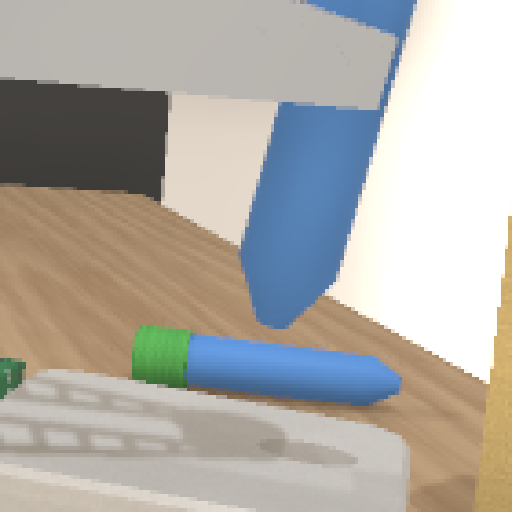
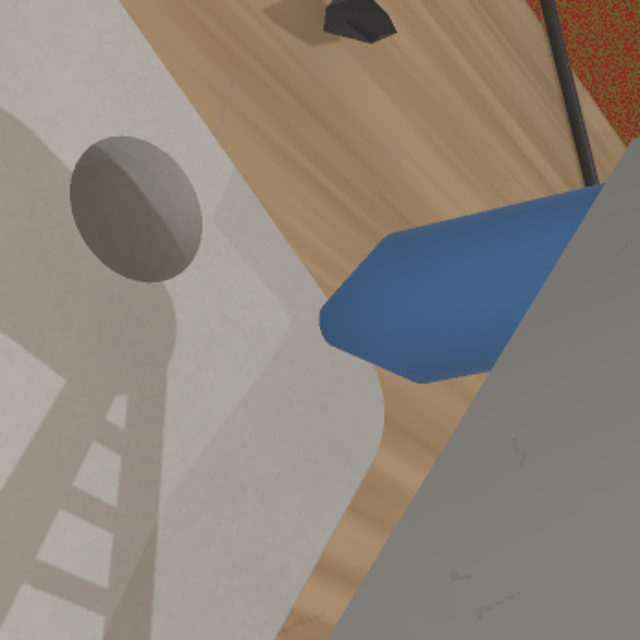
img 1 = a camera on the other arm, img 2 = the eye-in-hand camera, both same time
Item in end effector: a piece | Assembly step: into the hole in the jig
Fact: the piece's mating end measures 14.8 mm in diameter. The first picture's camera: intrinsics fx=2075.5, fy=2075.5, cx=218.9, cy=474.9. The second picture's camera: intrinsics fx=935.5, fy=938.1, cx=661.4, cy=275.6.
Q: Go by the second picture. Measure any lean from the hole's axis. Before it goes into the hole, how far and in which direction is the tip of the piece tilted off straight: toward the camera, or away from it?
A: 7° toward the camera
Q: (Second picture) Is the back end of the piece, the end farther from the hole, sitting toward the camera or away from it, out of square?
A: Away from it
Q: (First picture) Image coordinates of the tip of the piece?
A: (271, 324)
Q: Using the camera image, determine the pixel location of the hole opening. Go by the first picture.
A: (308, 452)
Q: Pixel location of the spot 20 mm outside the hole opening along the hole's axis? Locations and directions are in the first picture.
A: (330, 326)
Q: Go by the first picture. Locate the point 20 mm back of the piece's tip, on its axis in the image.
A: (308, 192)
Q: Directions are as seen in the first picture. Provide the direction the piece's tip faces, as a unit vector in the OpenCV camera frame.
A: [-0.26, 0.92, 0.29]
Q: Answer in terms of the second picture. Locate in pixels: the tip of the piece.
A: (332, 324)
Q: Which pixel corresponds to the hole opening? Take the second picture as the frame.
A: (140, 209)
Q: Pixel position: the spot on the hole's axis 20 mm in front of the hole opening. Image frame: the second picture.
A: (288, 165)
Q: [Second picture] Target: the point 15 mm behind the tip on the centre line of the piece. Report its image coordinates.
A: (470, 295)
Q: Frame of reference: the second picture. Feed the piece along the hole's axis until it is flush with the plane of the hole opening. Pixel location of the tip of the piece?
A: (177, 358)
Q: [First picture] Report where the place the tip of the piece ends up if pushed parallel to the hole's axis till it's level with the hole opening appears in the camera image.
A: (247, 460)
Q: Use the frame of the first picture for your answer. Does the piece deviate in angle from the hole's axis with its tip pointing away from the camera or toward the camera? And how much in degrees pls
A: 4° away
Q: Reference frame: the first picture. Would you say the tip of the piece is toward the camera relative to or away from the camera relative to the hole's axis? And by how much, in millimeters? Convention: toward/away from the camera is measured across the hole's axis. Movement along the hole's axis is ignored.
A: 13.5 mm toward
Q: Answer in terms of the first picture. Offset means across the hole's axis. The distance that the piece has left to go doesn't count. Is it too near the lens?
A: Yes
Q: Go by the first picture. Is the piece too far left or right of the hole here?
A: left
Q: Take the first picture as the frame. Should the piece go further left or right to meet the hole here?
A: right
